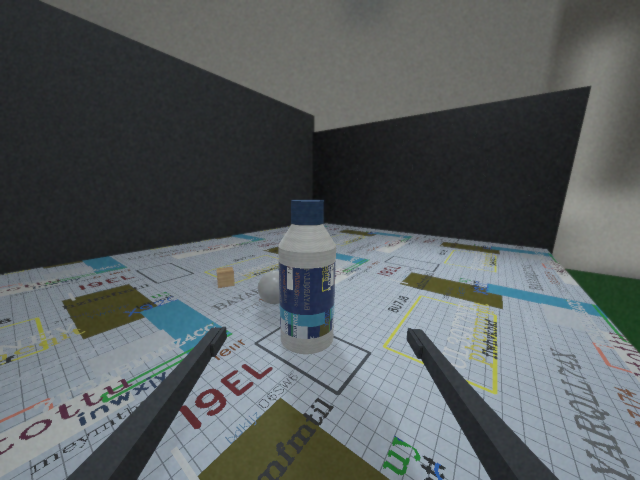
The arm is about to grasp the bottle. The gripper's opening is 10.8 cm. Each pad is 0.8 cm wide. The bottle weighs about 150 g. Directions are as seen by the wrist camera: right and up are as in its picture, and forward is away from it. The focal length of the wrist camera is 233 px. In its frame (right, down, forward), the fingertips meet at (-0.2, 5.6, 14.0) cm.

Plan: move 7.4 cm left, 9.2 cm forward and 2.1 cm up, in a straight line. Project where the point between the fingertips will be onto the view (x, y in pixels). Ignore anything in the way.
(243, 275)

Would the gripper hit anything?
Yes
